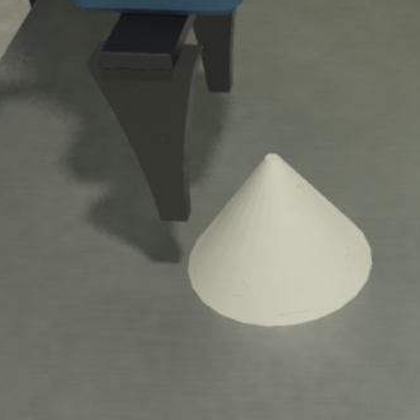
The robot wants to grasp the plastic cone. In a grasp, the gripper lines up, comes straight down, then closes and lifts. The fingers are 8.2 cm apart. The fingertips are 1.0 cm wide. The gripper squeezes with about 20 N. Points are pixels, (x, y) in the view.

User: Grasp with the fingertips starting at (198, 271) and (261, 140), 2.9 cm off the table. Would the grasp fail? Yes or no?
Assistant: Yes
